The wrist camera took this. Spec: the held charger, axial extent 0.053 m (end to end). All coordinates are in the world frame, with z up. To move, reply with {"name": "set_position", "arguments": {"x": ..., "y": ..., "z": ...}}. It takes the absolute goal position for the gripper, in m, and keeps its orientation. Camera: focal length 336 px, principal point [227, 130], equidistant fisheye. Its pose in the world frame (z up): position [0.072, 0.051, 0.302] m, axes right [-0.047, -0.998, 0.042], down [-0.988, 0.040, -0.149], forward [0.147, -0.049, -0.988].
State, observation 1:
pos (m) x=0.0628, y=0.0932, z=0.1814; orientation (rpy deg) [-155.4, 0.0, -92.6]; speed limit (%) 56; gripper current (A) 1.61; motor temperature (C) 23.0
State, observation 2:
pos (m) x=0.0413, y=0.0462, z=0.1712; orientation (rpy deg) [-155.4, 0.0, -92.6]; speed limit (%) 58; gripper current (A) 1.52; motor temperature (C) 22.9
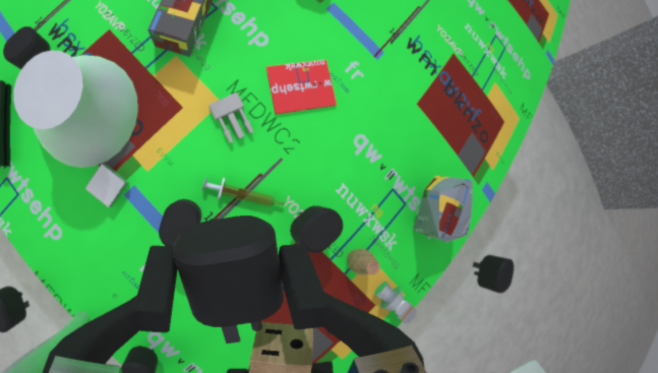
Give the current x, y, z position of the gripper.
x=0.0413, y=0.0462, z=0.1712
